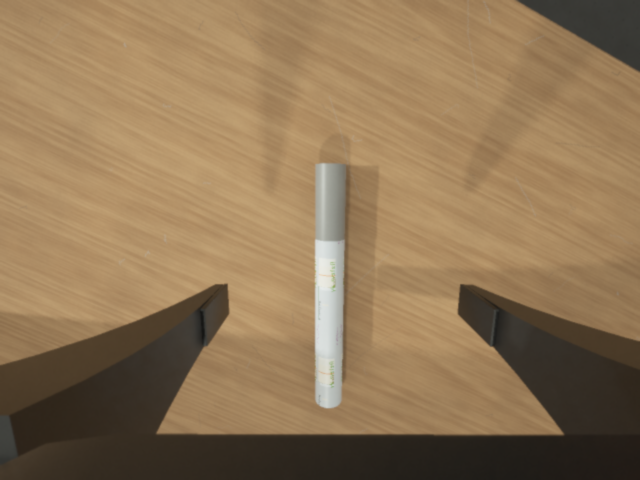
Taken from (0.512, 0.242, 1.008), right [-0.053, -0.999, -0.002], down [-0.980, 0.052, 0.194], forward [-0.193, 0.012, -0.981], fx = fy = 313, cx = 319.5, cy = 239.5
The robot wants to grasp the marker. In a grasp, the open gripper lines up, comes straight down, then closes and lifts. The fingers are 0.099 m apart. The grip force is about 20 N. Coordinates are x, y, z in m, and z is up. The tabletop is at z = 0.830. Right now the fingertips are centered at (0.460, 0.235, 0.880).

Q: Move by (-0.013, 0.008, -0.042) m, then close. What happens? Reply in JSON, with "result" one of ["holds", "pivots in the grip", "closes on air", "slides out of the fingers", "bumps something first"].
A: {"result": "holds"}
